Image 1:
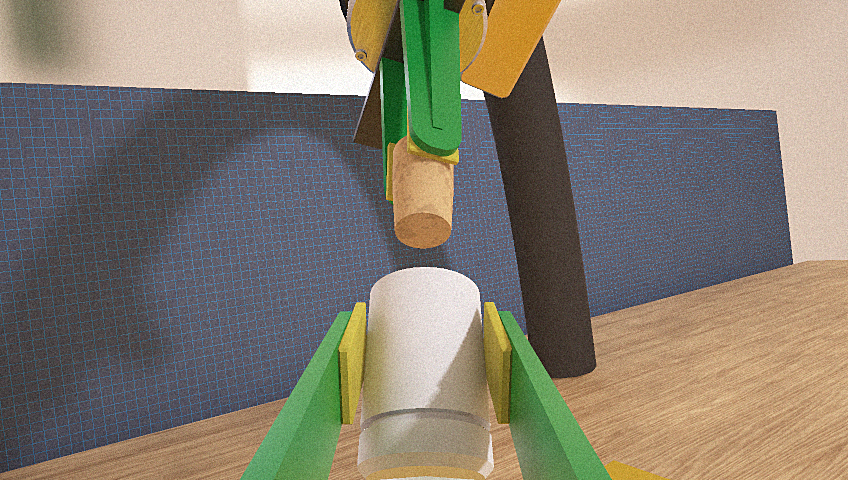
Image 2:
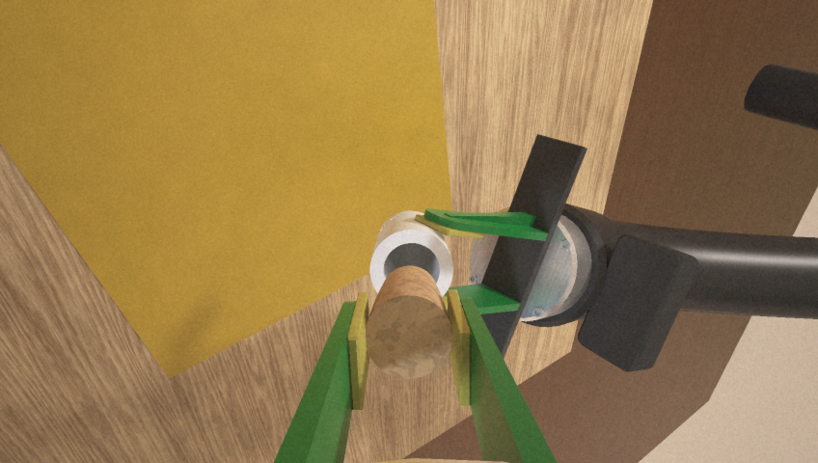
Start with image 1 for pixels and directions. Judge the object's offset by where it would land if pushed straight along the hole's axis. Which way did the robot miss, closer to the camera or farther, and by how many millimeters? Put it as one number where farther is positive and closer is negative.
+1 mm

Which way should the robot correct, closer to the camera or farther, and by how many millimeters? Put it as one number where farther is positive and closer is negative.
-1 mm
